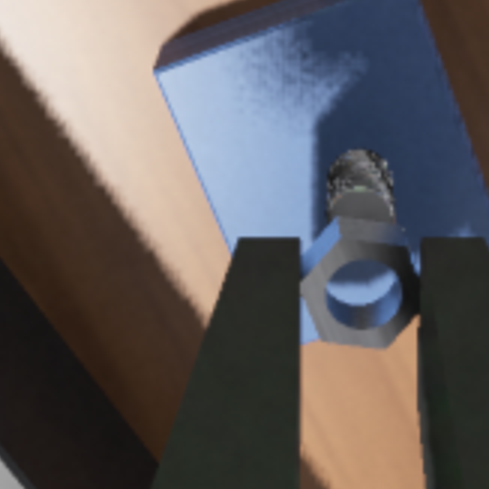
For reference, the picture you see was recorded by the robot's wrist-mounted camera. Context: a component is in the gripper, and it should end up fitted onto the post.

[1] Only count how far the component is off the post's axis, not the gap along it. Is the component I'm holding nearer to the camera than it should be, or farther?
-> It's farther than it should be.

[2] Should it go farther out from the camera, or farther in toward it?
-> Farther in toward the camera, 4.5 mm.
